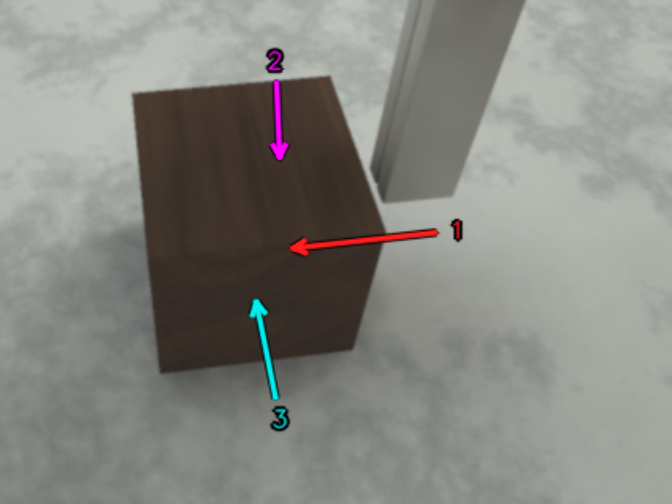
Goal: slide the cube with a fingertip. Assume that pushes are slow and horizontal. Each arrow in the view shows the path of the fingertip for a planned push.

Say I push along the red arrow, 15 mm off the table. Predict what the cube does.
It slides along with almost no turn.
